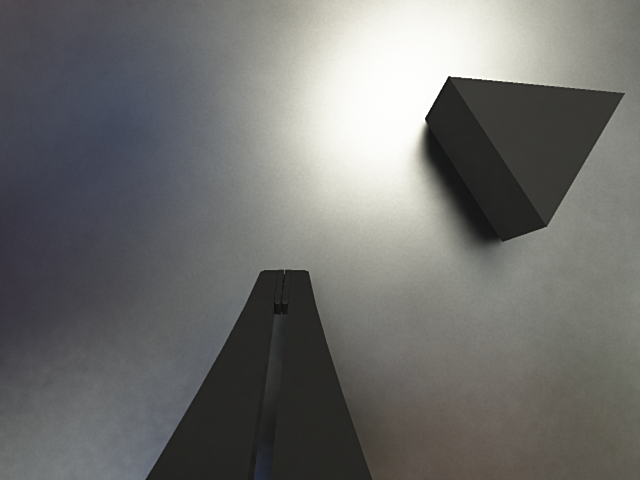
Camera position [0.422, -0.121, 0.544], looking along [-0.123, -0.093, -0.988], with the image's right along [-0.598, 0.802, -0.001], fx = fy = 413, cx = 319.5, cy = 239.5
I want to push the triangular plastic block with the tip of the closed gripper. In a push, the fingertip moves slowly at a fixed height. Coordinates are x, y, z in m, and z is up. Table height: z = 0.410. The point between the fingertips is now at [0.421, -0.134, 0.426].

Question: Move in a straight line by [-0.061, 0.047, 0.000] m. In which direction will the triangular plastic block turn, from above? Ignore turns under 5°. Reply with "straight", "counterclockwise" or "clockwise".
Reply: counterclockwise
